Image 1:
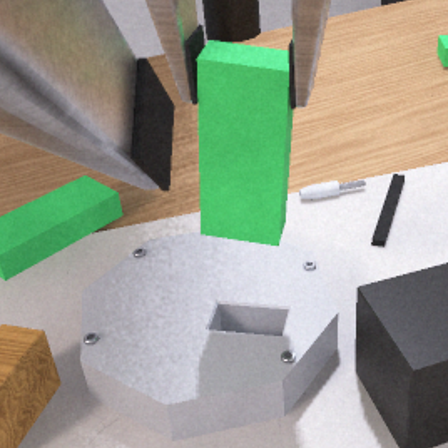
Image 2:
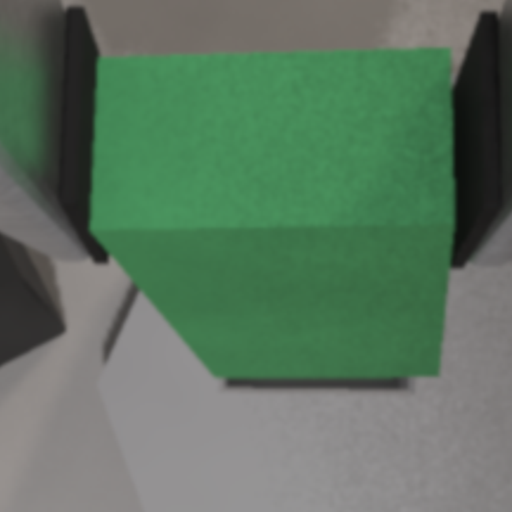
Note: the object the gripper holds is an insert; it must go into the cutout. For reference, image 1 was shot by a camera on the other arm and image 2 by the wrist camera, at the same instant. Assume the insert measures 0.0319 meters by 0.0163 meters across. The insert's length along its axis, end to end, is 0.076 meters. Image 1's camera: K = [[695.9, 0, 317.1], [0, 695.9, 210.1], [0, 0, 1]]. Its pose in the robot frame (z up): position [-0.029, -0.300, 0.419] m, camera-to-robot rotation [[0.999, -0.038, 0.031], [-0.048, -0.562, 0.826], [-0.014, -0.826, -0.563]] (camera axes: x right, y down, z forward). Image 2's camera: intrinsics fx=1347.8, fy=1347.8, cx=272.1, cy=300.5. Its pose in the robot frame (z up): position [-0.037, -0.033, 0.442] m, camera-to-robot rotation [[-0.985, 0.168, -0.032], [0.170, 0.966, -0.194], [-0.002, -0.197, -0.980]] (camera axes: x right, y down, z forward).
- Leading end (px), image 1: x=244, y=228
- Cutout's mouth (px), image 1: x=249, y=317
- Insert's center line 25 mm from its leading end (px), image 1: x=245, y=178
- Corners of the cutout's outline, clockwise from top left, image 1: x=218, y=302, x=288, y=307, x=282, y=334, x=208, y=328
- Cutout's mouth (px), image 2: x=316, y=340
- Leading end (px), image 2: x=326, y=321
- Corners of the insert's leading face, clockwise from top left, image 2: x=217, y=267, x=437, y=265, x=439, y=377, x=214, y=378
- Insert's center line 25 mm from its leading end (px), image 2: x=313, y=279
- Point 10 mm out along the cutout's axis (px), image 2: x=318, y=330
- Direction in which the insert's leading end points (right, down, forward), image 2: [0.10, 0.23, 0.97]
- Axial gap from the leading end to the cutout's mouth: 45.2 mm
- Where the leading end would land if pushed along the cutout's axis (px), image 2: x=316, y=368
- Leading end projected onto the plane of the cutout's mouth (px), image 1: x=251, y=310
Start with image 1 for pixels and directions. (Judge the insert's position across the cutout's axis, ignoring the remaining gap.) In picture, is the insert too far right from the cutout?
Yes
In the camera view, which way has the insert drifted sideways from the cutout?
To the right
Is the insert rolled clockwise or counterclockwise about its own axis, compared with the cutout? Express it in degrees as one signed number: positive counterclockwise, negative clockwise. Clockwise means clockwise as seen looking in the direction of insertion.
0.0
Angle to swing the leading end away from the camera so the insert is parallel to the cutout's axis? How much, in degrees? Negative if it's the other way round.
-3.3
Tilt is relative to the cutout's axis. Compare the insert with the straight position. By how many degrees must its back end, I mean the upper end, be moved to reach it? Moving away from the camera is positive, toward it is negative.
+3.3°
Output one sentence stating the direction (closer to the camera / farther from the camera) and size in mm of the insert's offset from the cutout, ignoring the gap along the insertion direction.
The insert is 4.8 mm farther from the camera.
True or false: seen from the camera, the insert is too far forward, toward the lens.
False
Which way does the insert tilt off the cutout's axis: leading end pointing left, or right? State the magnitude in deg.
5.1 deg left
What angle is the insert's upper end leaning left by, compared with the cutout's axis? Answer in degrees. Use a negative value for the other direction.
-5.1
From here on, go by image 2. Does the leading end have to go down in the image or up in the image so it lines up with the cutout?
Up
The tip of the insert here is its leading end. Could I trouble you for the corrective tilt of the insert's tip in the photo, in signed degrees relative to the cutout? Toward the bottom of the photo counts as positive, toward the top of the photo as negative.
-1.8°
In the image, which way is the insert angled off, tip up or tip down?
Tip down
